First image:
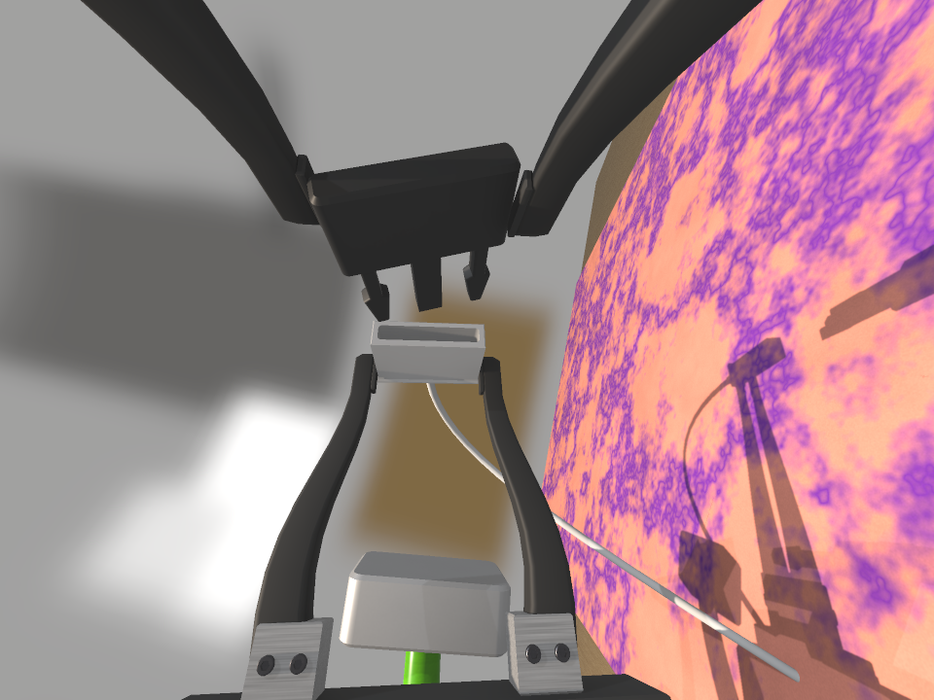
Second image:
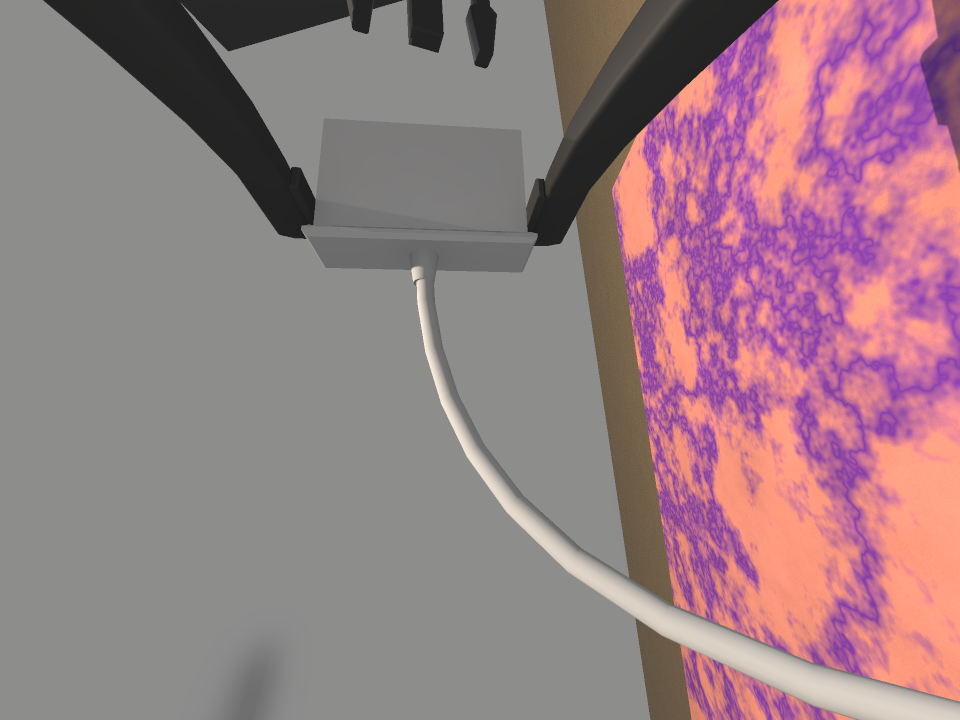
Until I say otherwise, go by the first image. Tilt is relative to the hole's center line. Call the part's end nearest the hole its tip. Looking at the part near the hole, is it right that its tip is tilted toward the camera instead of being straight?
No
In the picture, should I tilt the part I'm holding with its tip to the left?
Yes
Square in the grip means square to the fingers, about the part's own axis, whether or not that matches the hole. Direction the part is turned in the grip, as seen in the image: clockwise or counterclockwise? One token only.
counterclockwise
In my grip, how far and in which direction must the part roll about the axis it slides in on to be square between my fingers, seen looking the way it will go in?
15.5° clockwise
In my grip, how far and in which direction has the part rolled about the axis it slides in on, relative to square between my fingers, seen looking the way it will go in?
15.5° counterclockwise
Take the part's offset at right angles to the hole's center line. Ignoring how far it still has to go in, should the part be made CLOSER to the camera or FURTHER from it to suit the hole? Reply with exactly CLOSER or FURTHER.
FURTHER
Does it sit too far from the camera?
No.
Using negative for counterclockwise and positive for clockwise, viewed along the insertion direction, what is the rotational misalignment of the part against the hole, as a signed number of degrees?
-15.3°
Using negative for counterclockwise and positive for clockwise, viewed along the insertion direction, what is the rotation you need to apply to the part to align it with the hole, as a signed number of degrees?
+15.3°
